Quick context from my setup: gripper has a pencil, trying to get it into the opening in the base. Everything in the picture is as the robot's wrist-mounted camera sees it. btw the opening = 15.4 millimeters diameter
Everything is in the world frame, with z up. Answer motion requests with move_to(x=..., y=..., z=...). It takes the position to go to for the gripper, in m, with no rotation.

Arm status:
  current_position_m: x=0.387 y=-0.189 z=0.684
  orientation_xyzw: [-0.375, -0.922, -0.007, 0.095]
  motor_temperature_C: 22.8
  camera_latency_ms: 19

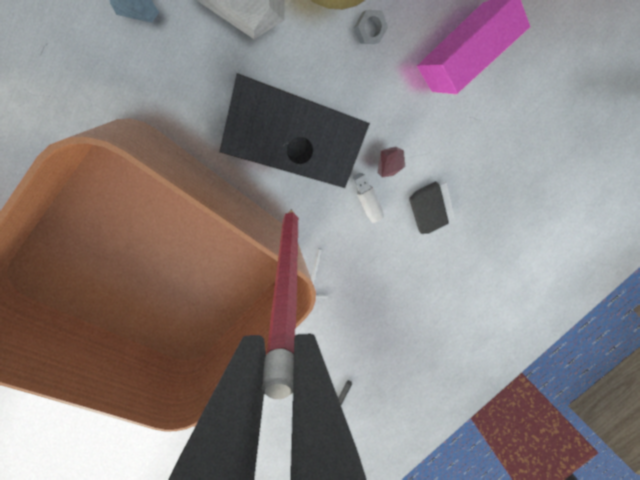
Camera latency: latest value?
19 ms
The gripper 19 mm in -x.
move_to(x=0.368, y=-0.189, z=0.684)
